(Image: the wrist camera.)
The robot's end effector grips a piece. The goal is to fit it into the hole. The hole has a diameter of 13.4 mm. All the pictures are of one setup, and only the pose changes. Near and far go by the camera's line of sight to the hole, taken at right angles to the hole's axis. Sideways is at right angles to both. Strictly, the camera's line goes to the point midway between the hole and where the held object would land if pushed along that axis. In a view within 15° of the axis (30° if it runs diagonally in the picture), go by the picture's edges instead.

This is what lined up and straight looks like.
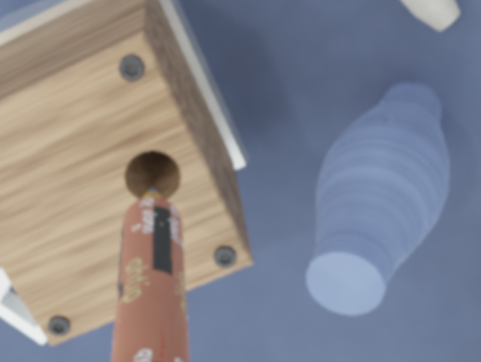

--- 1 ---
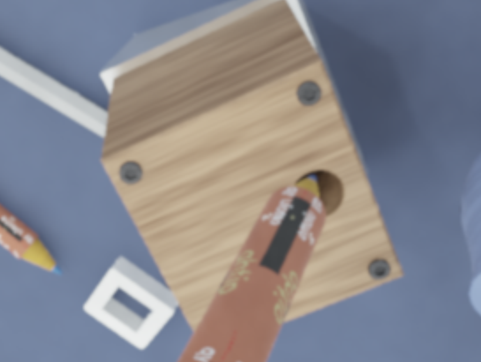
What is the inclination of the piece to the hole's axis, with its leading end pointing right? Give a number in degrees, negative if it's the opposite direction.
+20.0
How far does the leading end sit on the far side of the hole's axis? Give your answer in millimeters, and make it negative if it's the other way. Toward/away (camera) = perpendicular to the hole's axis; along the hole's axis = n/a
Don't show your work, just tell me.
-15.3
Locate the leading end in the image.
(313, 177)
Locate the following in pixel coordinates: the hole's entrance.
(317, 194)

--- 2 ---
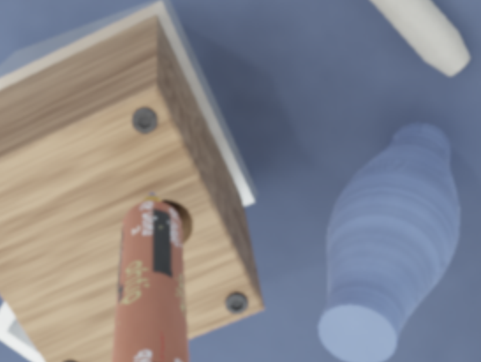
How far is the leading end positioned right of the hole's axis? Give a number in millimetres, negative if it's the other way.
-2.9
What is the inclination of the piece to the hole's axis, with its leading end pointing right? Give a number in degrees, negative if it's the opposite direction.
0.0
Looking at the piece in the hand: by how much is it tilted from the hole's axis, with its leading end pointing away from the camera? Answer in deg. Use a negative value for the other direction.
+0.5
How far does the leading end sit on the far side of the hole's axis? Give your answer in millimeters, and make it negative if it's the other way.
-9.2
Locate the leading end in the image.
(152, 194)
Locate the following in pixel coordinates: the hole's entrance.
(164, 225)

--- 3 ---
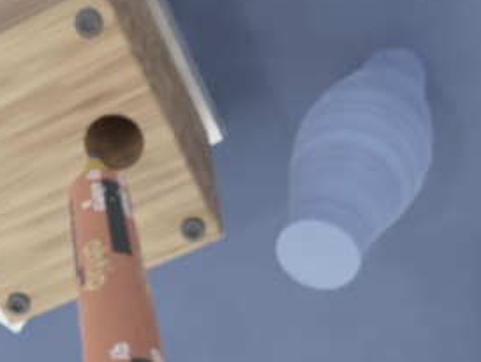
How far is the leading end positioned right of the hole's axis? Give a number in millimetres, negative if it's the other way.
-4.2
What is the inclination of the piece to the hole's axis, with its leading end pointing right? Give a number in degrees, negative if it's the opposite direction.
-8.2
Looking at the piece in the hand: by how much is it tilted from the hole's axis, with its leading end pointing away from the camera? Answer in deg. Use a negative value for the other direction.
-4.1
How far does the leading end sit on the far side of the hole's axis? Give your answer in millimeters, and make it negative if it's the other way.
+4.0
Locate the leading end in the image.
(92, 157)
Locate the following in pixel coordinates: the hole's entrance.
(114, 142)

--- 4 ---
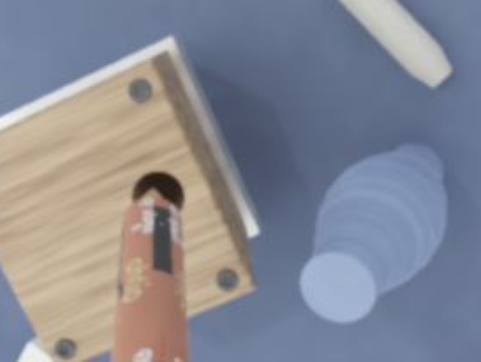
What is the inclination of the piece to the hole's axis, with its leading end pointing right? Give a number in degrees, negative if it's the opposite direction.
-3.7
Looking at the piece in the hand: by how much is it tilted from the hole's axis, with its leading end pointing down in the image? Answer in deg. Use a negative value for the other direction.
-13.0
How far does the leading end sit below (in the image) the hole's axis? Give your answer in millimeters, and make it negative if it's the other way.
-5.3
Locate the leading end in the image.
(152, 190)
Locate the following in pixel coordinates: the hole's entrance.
(158, 197)

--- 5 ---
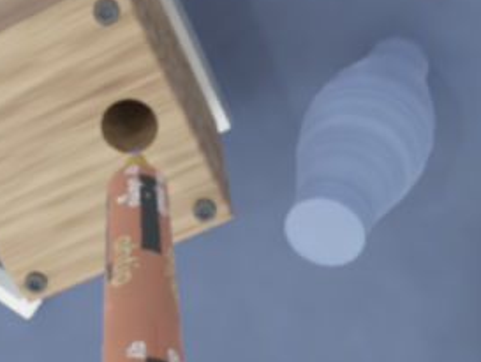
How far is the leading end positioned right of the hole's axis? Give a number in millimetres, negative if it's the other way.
+1.9
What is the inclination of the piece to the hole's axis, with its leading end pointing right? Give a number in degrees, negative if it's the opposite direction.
-2.5
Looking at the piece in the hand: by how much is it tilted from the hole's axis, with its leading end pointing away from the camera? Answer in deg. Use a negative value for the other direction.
-5.9
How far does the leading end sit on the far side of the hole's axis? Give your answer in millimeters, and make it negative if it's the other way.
+2.1
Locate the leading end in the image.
(136, 151)
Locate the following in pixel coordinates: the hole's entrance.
(129, 126)

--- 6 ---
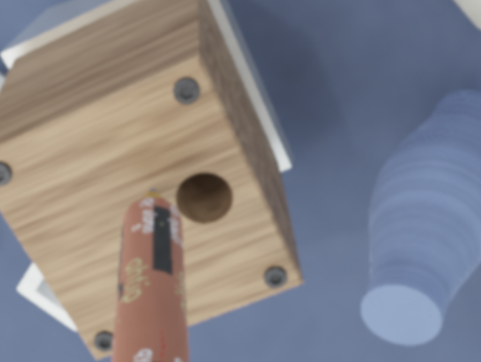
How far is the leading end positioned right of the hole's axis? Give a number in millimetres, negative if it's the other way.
-11.9
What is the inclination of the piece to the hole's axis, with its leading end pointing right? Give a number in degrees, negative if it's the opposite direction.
-1.4
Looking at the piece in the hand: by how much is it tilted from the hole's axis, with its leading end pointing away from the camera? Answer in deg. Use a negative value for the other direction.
+3.5
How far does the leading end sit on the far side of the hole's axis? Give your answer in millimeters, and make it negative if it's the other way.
-2.5
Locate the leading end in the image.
(152, 190)
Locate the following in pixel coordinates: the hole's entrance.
(204, 198)

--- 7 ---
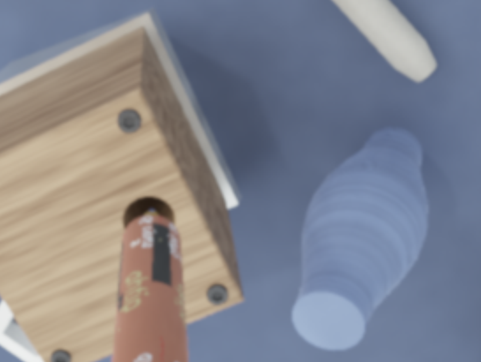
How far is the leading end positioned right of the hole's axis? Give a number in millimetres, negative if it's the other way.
+0.6
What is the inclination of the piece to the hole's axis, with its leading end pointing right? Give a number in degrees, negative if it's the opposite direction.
0.0
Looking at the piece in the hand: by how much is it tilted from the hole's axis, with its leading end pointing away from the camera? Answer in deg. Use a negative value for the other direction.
+1.8
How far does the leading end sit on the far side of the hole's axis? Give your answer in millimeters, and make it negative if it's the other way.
-9.6
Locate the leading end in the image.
(151, 212)
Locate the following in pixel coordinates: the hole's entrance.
(149, 220)
